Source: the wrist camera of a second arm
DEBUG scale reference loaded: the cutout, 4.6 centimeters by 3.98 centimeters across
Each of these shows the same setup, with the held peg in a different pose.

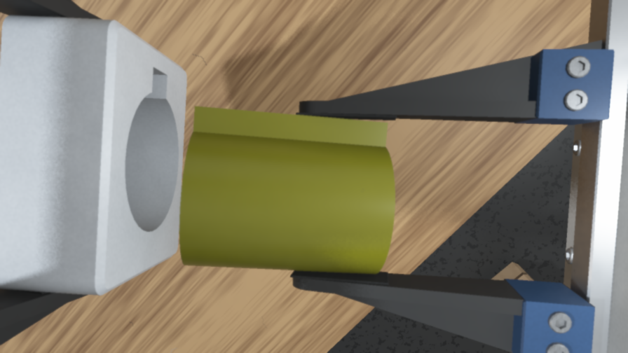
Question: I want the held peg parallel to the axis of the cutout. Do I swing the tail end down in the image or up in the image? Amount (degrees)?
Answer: up, 1°
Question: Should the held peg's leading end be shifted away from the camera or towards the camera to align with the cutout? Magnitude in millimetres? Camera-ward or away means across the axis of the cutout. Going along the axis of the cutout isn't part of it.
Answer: towards, 1 mm
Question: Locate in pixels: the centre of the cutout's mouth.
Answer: (155, 162)
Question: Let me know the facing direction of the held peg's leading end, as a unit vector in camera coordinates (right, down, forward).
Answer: [-0.99, -0.07, -0.12]

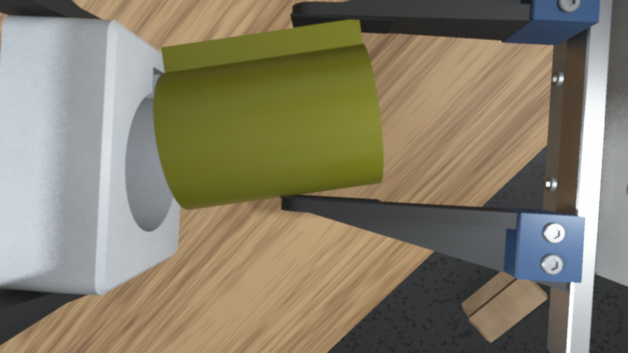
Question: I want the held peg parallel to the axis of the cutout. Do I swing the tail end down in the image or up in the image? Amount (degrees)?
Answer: down, 11°
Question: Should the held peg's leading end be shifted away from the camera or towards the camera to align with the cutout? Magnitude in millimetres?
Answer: away, 1 mm
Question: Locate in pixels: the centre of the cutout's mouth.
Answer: (155, 162)
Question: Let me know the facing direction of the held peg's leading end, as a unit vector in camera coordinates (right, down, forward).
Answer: [-0.99, 0.14, 0.02]

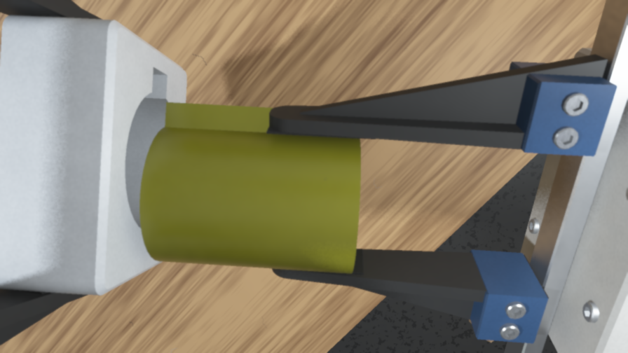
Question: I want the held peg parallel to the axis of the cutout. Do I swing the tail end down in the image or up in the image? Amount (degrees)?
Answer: 0°
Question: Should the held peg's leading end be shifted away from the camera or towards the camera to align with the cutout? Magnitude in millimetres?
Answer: towards, 1 mm
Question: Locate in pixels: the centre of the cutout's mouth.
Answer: (155, 162)
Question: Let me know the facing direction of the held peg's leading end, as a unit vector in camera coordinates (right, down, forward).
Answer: [-1.00, -0.06, 0.03]

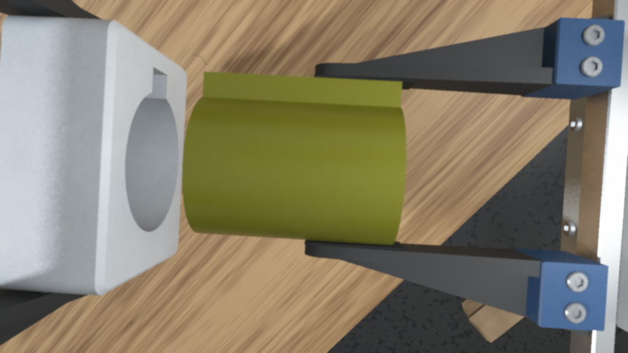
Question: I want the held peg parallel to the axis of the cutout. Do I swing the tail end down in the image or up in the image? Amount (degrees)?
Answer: 0°
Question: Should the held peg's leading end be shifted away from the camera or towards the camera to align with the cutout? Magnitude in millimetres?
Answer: 0 mm
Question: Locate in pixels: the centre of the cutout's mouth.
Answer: (155, 162)
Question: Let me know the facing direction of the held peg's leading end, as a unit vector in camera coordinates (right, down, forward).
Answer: [-1.00, -0.06, 0.03]

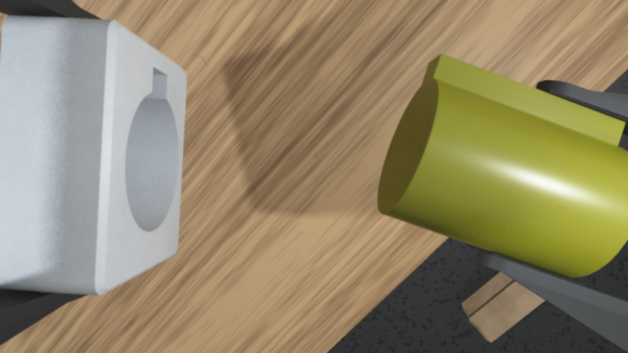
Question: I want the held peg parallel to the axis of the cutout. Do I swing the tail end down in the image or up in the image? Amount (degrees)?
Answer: up, 16°
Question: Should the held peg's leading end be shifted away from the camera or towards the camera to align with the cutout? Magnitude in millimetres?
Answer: away, 5 mm
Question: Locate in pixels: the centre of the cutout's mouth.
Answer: (155, 162)
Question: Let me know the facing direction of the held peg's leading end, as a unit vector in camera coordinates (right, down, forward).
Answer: [-0.94, -0.33, -0.08]

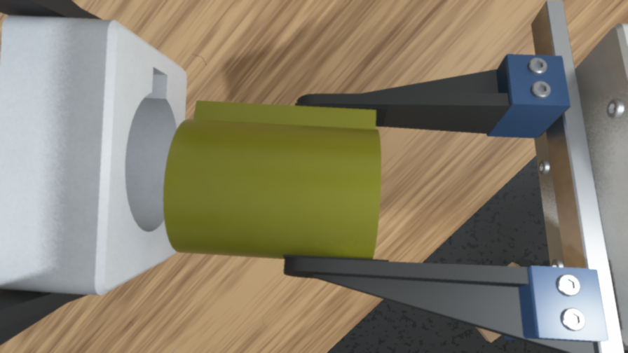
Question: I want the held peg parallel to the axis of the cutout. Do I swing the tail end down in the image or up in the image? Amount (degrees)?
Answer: 0°
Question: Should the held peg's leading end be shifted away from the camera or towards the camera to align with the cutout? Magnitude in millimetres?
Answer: towards, 3 mm
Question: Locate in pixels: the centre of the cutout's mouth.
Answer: (155, 162)
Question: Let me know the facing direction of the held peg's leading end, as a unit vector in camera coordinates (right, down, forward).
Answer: [-1.00, -0.06, 0.03]

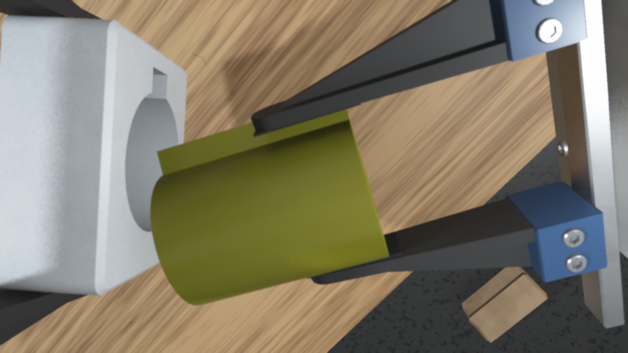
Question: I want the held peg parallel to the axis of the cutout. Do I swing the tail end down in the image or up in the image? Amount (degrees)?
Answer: down, 19°
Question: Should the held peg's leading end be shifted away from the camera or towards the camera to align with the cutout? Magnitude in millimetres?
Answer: towards, 3 mm
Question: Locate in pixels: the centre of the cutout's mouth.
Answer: (155, 162)
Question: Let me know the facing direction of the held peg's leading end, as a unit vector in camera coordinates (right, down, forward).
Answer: [-0.95, 0.27, 0.12]

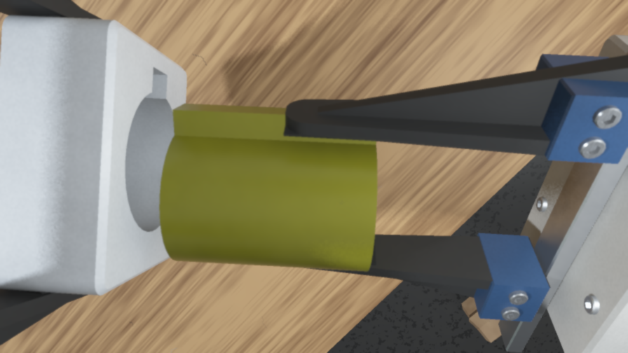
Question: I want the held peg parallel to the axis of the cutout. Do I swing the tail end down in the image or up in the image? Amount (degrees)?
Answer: down, 1°
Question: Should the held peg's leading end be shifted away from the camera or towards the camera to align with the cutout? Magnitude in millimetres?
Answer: towards, 3 mm
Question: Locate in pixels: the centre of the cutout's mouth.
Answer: (155, 162)
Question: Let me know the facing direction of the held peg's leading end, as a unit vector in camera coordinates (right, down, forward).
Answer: [-1.00, -0.05, 0.03]
